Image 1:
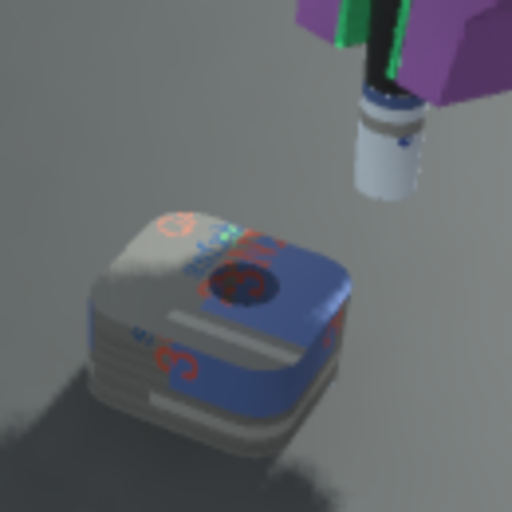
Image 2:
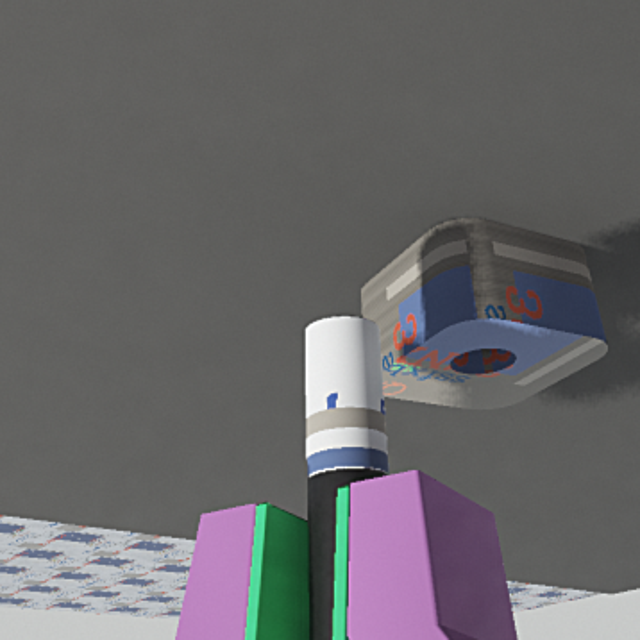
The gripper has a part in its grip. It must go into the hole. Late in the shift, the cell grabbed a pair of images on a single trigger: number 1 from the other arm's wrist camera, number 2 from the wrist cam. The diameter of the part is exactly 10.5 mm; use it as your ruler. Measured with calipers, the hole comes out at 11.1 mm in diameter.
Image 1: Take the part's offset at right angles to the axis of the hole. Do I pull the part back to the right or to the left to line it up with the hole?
left
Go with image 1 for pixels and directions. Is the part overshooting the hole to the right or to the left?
right
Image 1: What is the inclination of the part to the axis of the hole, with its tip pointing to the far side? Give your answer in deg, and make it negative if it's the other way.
-1
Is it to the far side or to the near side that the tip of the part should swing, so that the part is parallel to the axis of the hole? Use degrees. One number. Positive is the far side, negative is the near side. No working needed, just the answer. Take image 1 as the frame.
1
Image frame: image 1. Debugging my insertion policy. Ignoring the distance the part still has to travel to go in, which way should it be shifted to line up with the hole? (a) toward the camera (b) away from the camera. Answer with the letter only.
a
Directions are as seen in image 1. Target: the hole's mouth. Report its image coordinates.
x=243, y=284
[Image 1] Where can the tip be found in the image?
x=384, y=185
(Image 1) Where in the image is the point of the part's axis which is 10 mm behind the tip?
x=390, y=134
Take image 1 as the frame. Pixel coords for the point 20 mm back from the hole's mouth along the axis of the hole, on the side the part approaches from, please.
x=254, y=176
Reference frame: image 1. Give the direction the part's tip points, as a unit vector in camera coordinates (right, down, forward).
[0.01, 0.66, 0.75]
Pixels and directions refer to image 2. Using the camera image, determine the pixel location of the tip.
x=342, y=328
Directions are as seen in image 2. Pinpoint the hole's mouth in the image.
x=482, y=361
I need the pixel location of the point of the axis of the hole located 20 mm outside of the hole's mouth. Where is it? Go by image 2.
x=502, y=488
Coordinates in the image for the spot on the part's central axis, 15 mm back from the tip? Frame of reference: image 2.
x=346, y=437
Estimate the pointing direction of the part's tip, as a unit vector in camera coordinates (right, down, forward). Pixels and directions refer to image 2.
[-0.03, -0.81, 0.59]
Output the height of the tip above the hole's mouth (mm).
3.8 mm
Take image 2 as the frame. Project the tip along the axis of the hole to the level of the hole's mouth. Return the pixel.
x=340, y=303
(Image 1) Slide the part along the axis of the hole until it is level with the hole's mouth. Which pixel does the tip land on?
x=381, y=203
